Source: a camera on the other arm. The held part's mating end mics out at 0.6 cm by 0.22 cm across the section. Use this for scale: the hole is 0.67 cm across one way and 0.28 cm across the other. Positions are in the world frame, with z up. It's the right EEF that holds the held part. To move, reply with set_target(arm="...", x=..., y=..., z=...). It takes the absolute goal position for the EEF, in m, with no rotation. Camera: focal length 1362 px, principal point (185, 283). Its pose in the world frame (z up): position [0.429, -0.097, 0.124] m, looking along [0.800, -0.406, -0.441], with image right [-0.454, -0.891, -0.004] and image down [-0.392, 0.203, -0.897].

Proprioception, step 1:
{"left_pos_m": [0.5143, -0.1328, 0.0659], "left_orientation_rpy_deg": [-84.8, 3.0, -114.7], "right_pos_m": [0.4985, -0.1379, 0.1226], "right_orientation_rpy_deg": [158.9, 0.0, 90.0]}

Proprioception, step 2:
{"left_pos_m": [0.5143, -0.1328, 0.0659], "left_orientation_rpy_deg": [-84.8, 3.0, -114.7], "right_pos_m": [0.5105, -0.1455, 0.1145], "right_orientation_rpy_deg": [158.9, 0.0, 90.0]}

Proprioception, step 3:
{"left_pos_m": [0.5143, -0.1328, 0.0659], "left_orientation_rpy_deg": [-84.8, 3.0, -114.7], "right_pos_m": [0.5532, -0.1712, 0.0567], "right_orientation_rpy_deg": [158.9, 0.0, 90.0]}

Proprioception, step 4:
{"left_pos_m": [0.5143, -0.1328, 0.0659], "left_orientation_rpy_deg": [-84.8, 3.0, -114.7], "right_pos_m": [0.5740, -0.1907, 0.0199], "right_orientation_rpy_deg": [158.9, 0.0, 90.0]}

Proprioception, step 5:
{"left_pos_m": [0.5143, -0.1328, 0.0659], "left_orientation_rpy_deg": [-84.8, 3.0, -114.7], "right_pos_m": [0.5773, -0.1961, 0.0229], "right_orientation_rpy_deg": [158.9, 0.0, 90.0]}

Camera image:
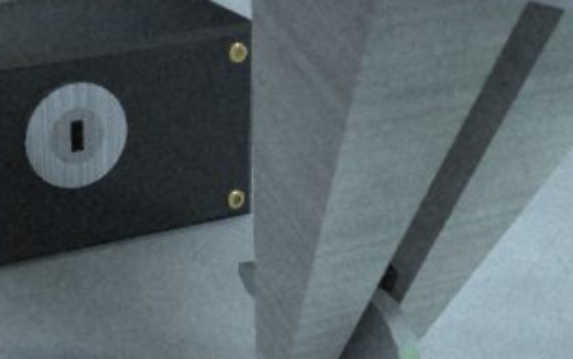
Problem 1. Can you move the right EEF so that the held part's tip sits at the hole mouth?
set_target(arm="right", x=0.6473, y=-0.1962, z=0.0229)
